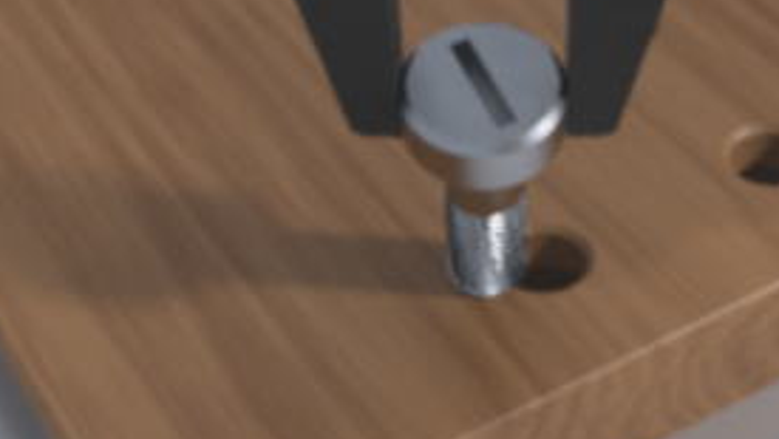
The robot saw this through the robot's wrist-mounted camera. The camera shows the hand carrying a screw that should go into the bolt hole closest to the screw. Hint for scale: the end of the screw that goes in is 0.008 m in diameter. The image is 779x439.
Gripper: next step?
Tilt the screw's tail end 14° further from the camera, pivoting on its leading end. Move the screw 5.8 mm to the right and 1.9 mm further from the camera. Then slide it straight in.
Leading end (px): [486, 265]
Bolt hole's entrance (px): [543, 257]
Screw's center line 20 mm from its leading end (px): [484, 150]
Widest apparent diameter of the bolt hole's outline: 88 px
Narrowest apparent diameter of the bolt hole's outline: 60 px
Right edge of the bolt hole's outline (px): [587, 256]
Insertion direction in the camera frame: [0.03, 0.79, 0.61]
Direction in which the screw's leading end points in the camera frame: [0.00, 0.62, 0.79]
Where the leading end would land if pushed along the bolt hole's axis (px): [487, 272]
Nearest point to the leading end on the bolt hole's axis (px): [543, 250]
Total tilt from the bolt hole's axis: 14°
